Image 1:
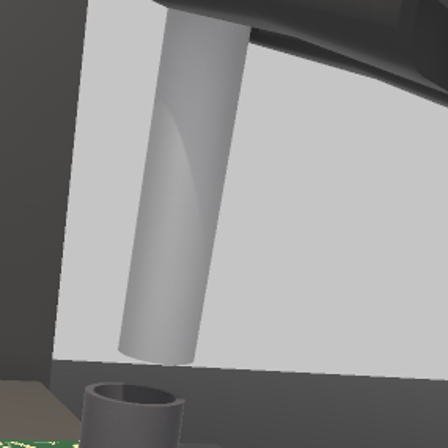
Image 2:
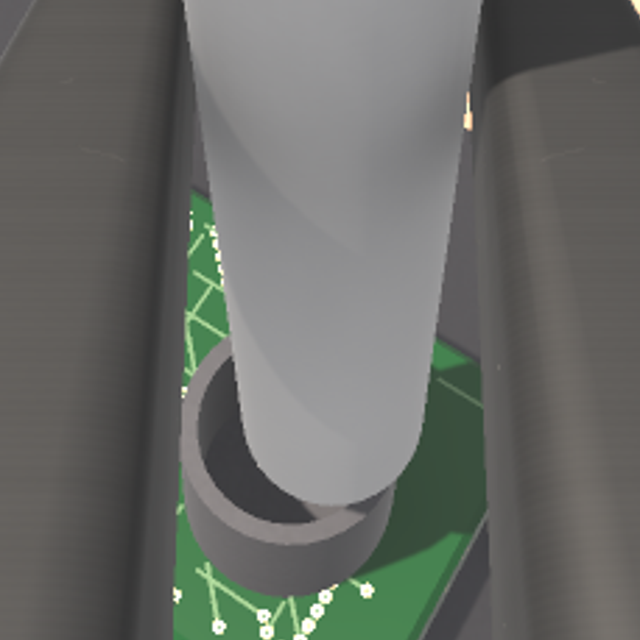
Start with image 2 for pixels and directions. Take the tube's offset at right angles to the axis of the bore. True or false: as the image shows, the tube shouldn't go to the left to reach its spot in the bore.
False
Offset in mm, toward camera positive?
1.3 mm
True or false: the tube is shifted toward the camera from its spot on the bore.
True
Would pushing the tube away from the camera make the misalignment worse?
No
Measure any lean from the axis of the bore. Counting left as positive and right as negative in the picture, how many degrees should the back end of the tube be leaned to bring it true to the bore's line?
-2°
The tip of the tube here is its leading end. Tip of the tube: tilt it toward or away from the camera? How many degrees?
Toward, 4°
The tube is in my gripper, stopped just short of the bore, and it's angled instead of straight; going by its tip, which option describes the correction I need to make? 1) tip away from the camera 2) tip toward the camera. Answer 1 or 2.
2
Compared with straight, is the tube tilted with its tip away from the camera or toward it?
It's tilted with its tip away from the camera.
